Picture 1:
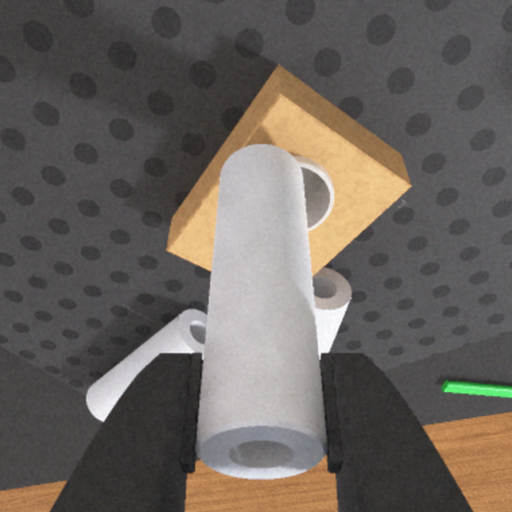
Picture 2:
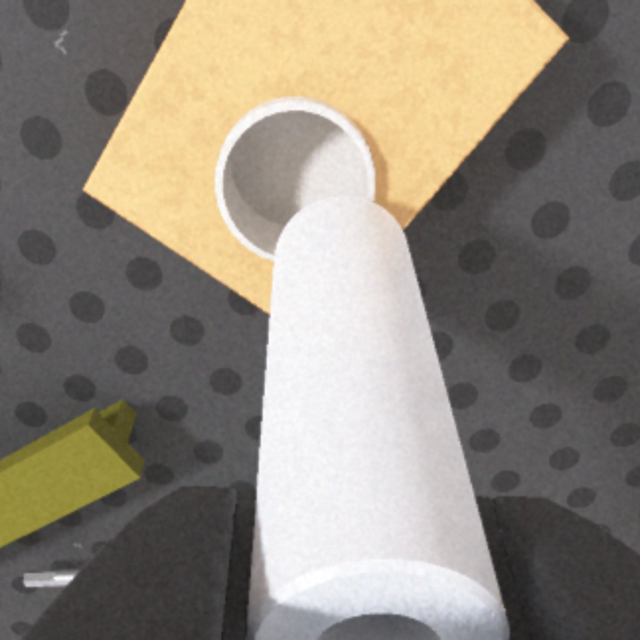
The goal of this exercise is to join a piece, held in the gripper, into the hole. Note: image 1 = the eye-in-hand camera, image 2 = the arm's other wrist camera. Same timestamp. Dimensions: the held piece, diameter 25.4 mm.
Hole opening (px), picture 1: (289, 201)
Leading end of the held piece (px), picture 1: (261, 182)
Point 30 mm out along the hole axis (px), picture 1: (292, 265)
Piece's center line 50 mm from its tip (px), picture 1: (261, 304)
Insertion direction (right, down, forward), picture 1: [0.00, -0.77, 0.63]
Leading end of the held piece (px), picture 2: (341, 263)
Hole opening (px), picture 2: (295, 189)
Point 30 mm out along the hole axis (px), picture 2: (293, 257)
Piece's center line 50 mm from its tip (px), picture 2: (355, 418)
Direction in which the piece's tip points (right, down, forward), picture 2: [0.01, -0.65, 0.76]
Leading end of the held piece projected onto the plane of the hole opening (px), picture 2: (340, 250)
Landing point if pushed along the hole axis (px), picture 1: (261, 171)
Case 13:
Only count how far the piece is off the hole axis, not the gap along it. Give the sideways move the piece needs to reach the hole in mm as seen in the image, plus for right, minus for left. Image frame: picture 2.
-8 mm
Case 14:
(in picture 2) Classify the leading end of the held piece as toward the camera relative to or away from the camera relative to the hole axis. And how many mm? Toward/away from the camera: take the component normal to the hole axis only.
Away, 12 mm
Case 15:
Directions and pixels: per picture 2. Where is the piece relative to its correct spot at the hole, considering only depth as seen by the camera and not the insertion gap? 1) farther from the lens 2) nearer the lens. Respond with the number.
1
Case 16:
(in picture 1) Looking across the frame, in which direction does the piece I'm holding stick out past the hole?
To the left.
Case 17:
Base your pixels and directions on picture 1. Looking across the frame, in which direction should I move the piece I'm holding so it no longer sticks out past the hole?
To the right.
